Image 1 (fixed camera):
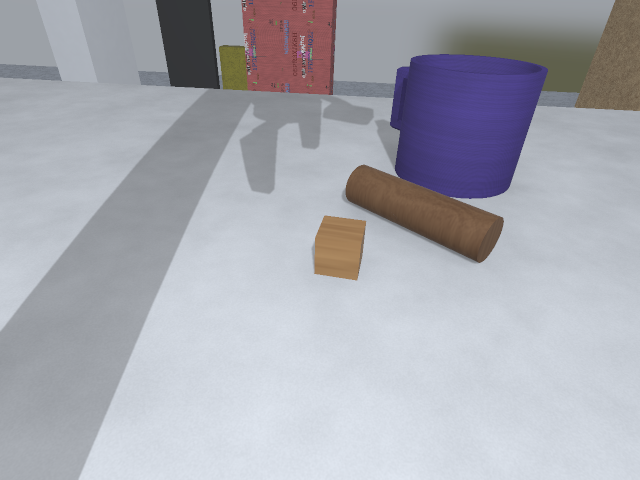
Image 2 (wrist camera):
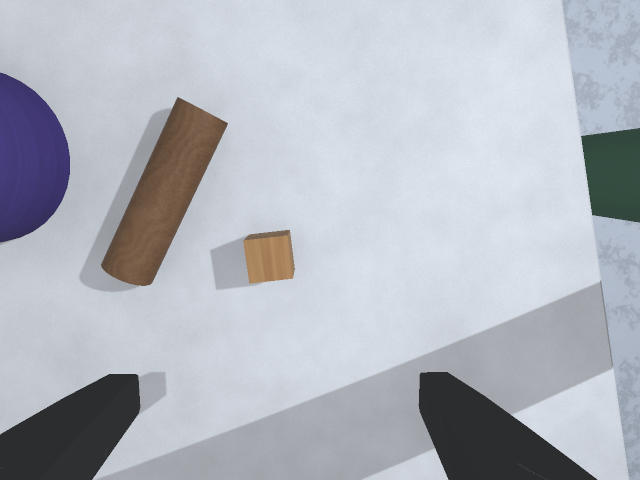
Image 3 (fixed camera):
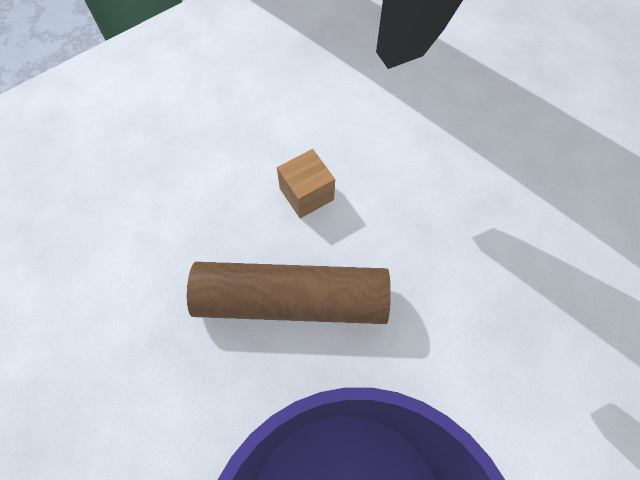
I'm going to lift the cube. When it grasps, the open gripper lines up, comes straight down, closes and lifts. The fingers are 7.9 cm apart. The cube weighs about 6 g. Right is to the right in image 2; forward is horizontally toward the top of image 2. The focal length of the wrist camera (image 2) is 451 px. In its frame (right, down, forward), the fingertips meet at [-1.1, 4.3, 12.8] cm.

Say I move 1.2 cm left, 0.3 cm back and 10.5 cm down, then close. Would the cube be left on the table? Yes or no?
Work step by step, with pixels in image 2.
Open fingertips: [194, 297] and [348, 296]
Their height above the table: 1.1 cm
Way in: clear.
Between the pads: nothing. They close 0.4 cm to the side of it.
Answer: Yes
